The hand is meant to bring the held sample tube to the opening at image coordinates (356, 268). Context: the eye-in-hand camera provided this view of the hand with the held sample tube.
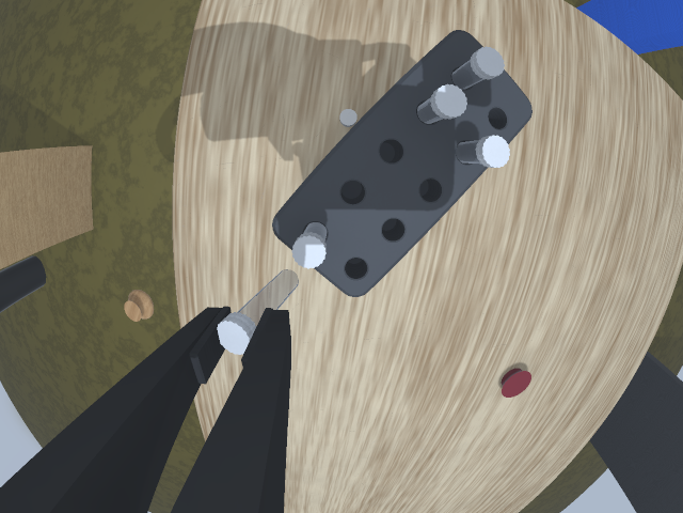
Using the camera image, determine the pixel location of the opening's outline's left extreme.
[345, 267]
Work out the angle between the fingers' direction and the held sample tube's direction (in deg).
11°
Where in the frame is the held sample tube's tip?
[289, 279]
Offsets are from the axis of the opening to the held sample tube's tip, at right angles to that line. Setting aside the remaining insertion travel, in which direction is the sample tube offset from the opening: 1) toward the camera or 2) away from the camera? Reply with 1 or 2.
2
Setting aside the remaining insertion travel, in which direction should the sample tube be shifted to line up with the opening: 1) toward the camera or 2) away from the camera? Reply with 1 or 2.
1
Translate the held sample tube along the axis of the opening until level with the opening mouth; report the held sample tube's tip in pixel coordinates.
[292, 272]
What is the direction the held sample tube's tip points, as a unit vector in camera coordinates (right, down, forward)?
[0.20, -0.30, 0.93]
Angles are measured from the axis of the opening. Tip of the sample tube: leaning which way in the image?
Right
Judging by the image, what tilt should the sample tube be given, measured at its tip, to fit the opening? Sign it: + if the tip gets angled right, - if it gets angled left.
-11°
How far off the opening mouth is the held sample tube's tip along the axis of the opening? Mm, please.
7 mm
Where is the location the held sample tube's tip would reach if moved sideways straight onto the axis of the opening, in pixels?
[357, 275]
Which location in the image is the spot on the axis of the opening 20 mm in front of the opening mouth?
[358, 288]
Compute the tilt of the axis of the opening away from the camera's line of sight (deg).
21°
